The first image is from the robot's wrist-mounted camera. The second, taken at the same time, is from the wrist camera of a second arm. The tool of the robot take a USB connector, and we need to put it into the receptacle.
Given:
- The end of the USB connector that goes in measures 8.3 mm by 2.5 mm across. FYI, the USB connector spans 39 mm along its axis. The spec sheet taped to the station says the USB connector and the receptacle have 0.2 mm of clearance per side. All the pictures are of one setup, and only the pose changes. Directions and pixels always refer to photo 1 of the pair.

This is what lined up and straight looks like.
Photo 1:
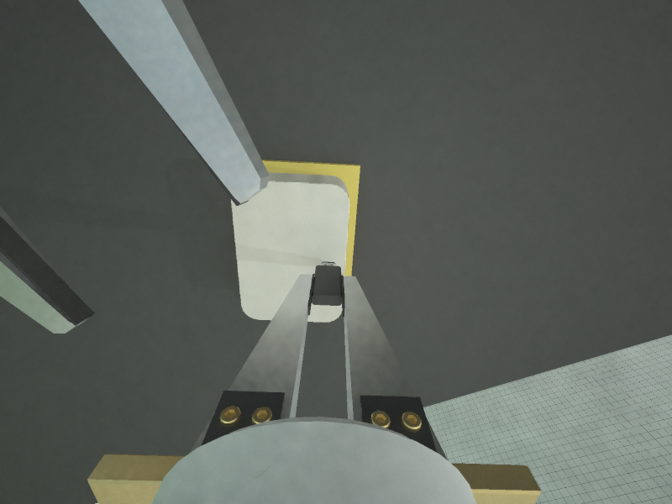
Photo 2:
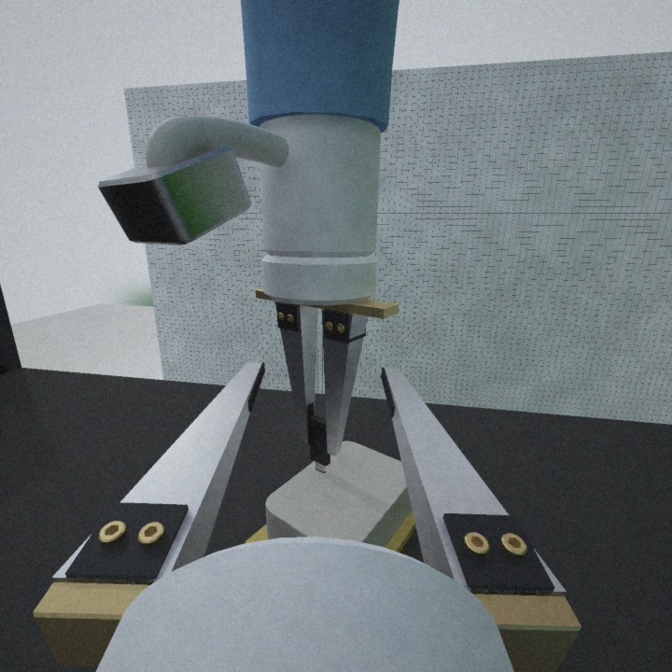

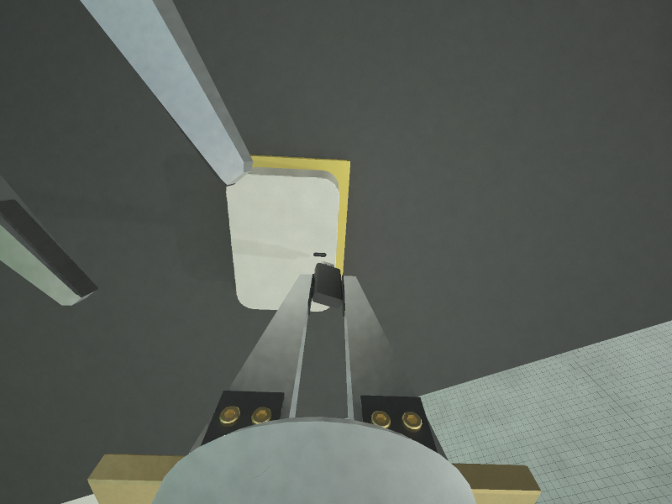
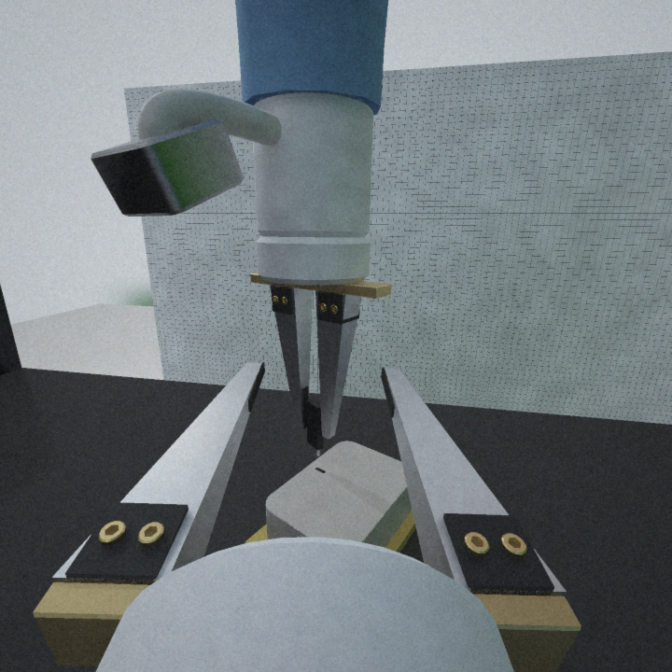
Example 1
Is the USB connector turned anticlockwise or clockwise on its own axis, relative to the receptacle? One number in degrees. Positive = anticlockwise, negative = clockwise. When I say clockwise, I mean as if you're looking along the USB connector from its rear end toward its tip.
-17.3

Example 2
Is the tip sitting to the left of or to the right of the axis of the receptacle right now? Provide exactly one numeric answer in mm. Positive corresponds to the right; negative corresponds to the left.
+5.4

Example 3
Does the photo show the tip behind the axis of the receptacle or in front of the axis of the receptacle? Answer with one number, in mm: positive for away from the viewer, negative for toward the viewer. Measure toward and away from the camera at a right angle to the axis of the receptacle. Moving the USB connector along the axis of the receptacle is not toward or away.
+1.1

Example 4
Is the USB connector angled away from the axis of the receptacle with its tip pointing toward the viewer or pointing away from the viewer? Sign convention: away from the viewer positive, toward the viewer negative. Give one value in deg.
-0.5

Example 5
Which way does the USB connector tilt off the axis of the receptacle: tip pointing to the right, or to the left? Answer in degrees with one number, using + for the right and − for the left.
-0.8

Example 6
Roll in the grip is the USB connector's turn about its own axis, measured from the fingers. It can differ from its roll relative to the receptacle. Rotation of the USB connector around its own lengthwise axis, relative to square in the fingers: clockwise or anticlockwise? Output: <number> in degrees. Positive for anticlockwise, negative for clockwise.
-17.3

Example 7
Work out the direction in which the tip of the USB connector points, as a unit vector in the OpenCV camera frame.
[-0.02, -0.42, 0.91]

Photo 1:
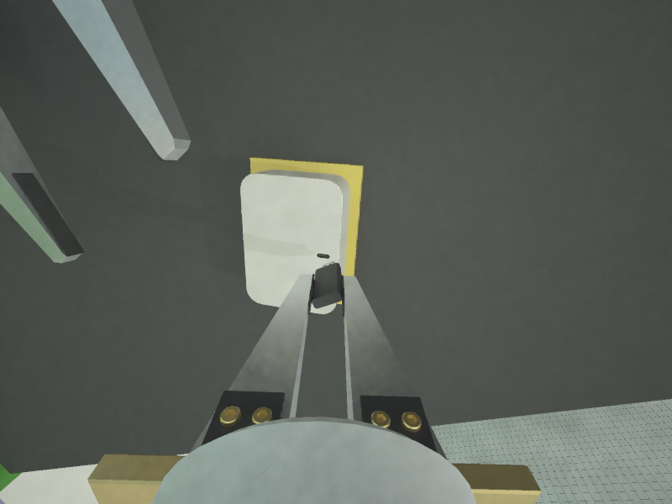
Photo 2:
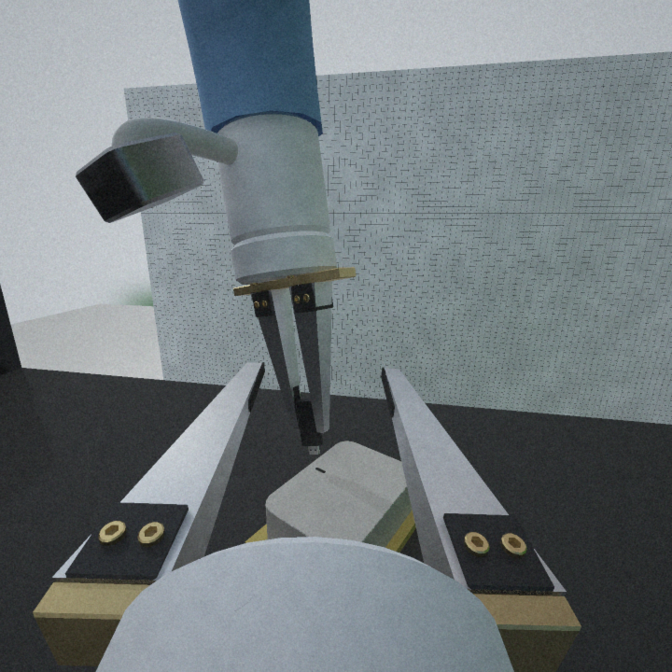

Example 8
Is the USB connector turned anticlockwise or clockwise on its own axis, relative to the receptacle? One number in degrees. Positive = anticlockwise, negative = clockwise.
+23.5

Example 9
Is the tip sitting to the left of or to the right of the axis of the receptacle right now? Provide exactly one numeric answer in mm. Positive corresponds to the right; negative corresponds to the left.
+6.0

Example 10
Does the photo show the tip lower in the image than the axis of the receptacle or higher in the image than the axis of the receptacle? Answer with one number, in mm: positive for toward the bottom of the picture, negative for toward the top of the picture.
+0.9

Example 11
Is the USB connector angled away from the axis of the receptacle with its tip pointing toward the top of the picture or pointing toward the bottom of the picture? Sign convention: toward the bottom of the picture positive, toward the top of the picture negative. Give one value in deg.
-3.4

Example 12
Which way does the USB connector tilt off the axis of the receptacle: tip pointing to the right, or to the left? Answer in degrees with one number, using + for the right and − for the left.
-12.1

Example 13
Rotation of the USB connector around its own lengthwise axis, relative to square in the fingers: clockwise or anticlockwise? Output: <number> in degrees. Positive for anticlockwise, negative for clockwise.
+23.5

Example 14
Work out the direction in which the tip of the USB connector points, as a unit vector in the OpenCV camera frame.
[0.00, -0.41, 0.91]

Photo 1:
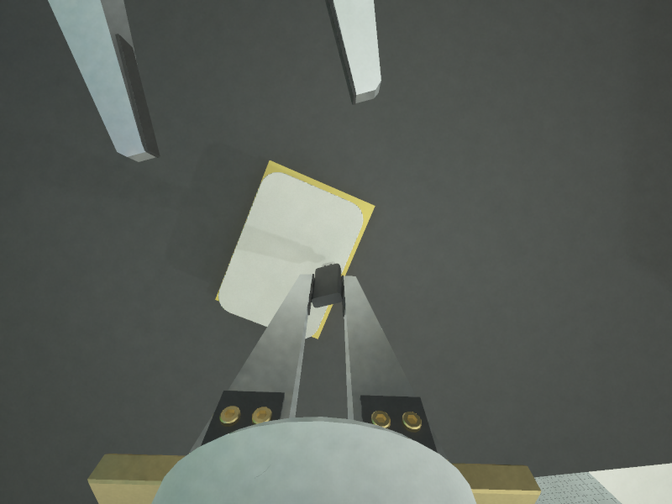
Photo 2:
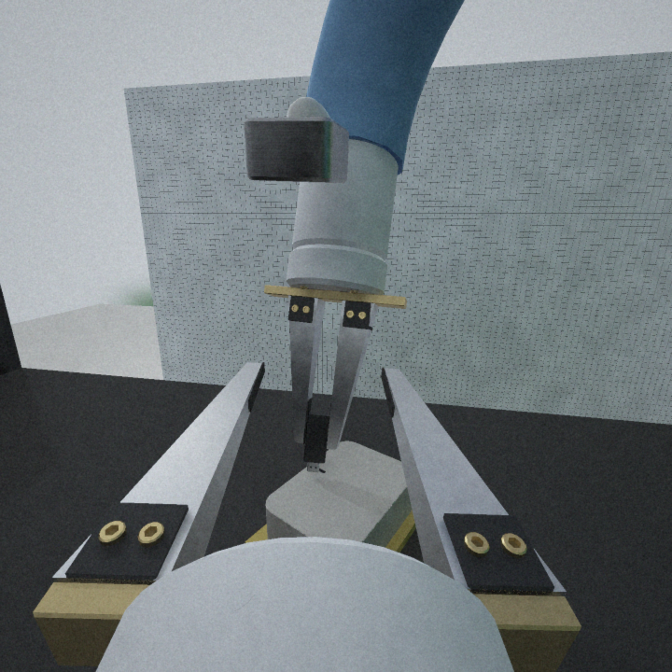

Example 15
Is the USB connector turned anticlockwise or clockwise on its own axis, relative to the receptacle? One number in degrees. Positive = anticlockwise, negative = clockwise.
+38.6

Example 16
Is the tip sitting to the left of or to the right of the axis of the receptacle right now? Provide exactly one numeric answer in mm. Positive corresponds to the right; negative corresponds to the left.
+3.3

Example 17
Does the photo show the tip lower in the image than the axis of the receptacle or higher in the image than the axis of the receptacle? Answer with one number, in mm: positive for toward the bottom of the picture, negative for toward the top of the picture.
-7.4

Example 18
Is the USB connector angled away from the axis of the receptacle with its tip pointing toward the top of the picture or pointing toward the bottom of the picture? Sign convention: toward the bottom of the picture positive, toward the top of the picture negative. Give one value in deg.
-17.6

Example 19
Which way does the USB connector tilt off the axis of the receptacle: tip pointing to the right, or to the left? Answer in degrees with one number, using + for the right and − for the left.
+2.4

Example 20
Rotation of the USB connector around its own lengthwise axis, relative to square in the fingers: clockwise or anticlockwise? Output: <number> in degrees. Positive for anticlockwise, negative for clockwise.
+18.3

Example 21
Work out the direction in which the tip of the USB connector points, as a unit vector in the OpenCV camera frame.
[0.00, -0.41, 0.91]
